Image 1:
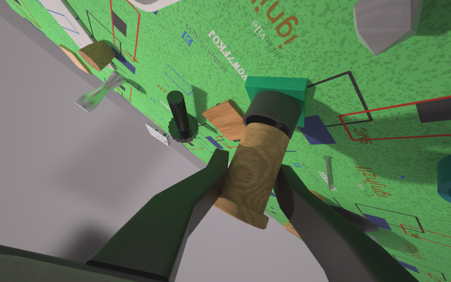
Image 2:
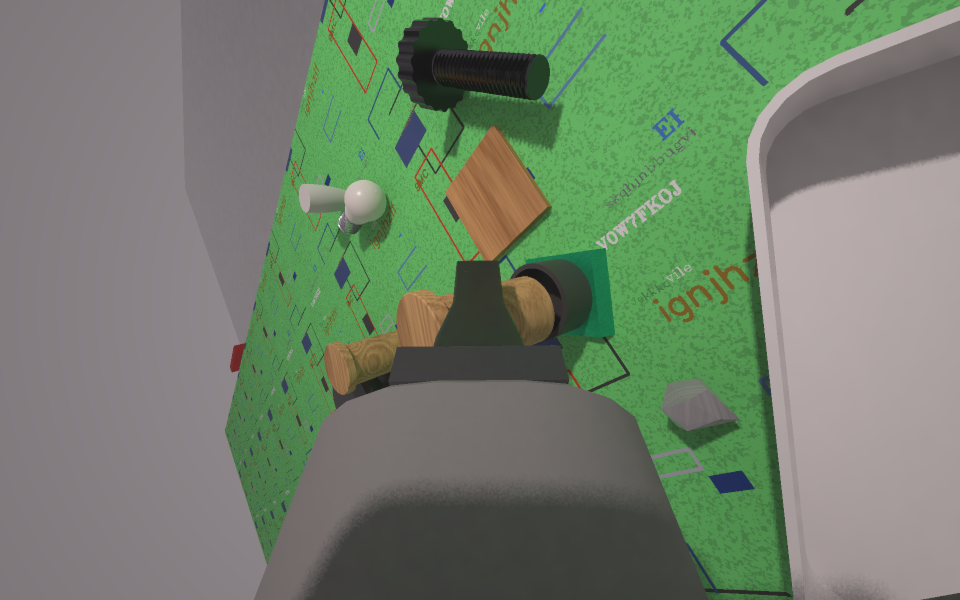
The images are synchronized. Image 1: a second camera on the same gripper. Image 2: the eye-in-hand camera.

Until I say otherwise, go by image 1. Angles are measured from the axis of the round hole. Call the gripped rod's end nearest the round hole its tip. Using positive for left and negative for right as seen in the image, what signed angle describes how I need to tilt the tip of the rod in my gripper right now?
-2°
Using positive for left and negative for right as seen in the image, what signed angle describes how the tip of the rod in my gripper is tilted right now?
2°
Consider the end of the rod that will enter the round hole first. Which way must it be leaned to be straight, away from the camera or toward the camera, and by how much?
Away from the camera, 2°
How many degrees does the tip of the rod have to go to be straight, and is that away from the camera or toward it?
2°, away from the camera
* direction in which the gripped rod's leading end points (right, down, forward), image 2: [0.79, -0.21, 0.58]
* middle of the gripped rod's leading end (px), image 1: (267,134)
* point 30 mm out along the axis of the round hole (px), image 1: (248,167)
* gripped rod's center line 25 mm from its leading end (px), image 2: (484,323)
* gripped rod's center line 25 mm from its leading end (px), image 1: (253,168)
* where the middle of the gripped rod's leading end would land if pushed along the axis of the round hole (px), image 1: (269,129)
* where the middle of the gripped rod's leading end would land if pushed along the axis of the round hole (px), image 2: (534,307)
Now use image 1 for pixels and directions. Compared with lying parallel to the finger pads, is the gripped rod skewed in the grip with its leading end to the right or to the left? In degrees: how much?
12° right
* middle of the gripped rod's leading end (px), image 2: (528,309)
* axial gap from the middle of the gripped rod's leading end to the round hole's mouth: 4.1 mm
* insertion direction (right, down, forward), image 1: [0.46, -0.85, 0.28]
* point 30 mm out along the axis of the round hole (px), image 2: (483,316)
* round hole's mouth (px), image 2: (534,302)
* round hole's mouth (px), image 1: (265,128)
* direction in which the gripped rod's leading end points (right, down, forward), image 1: [0.42, -0.87, 0.26]
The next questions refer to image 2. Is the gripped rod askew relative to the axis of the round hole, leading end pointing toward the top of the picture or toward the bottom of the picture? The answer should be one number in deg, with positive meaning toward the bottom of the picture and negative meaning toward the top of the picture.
-1
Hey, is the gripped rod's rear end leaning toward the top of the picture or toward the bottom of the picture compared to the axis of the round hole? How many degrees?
1° down
